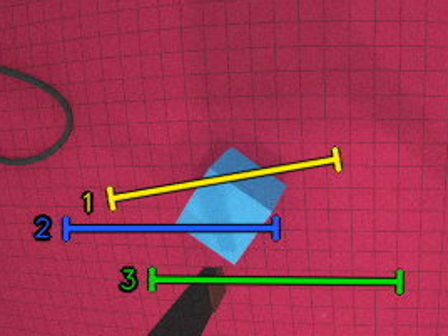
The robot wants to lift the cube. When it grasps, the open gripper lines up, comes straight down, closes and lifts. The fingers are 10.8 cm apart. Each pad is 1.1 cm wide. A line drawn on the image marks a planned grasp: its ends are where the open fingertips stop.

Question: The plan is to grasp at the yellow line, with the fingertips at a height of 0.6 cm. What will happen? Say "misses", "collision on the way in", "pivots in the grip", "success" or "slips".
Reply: slips
